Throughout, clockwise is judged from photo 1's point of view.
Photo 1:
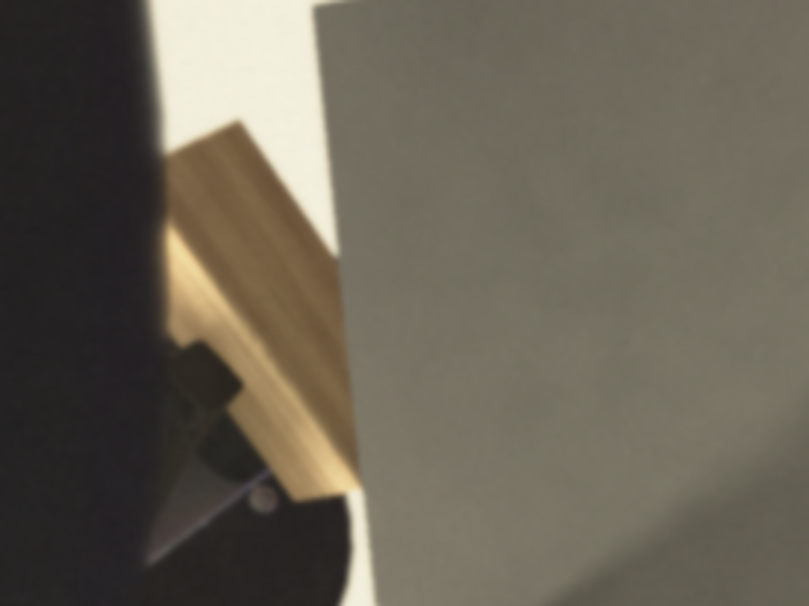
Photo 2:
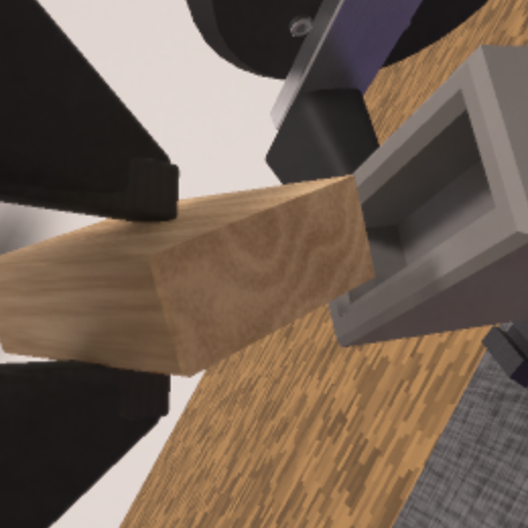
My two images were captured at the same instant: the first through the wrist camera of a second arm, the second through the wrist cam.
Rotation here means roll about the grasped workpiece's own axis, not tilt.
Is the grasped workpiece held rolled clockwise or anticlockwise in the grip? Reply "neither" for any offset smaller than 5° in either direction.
neither

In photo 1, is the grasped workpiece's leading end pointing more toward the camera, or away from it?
toward
